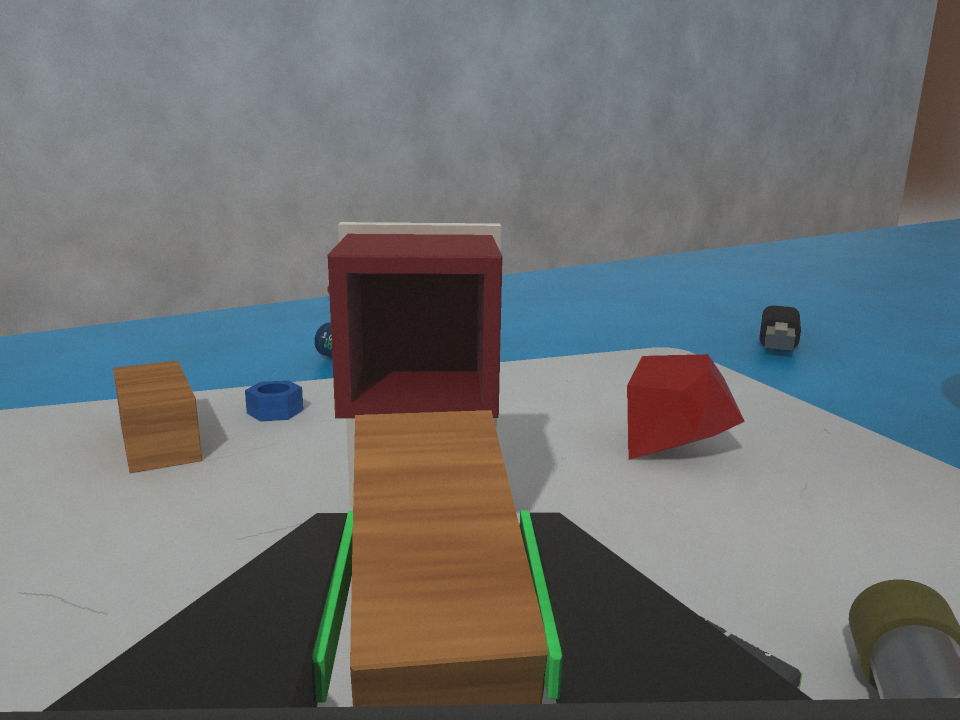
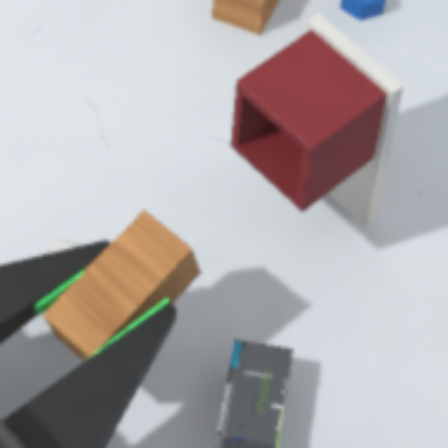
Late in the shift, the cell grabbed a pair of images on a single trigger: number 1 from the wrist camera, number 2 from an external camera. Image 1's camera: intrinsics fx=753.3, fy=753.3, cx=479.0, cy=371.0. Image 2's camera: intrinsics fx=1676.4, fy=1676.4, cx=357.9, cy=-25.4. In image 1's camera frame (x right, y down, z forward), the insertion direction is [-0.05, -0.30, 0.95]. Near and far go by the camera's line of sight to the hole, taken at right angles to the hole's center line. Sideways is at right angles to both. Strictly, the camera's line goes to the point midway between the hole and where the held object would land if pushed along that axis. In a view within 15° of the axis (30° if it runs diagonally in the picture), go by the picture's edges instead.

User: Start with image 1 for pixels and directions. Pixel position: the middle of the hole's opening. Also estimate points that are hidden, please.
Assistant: (416, 340)
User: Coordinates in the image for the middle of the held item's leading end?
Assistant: (423, 464)
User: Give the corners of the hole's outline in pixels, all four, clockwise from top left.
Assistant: (346, 273), (484, 273), (482, 402), (351, 403)
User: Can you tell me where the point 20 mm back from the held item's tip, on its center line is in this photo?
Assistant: (433, 566)
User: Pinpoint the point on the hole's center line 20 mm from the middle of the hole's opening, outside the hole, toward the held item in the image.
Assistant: (412, 371)
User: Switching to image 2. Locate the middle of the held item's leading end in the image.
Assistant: (173, 240)
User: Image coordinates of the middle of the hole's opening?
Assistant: (268, 147)
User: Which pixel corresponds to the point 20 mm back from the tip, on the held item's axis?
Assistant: (125, 292)
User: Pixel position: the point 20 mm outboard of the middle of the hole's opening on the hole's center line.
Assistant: (219, 183)
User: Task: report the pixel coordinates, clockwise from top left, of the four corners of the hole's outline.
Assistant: (242, 94), (302, 148), (295, 199), (237, 146)
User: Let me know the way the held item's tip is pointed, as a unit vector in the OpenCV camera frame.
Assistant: [0.64, -0.67, 0.36]
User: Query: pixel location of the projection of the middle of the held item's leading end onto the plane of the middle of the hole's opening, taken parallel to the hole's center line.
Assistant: (272, 168)
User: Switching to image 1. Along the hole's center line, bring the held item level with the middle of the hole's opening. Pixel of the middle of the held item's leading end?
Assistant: (428, 381)
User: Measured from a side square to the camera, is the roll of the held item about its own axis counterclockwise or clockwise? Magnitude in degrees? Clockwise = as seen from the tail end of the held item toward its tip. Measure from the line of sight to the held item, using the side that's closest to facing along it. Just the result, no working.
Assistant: 5° clockwise
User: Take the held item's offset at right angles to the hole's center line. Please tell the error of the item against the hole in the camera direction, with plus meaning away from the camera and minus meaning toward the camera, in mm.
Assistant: +8.1 mm
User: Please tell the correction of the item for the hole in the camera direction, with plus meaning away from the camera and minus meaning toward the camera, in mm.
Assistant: -8.1 mm
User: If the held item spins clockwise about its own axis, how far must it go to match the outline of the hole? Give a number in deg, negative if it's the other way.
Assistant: -1
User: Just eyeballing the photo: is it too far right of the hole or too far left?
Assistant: It's too far right.
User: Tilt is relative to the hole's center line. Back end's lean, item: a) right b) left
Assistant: a
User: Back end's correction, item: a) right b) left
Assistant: b
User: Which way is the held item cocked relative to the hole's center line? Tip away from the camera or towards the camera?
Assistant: Towards
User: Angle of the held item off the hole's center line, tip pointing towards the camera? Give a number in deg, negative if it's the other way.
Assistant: 14
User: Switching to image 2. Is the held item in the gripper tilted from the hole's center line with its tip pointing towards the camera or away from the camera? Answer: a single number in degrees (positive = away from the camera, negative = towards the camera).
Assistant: -11
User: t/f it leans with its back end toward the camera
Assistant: false
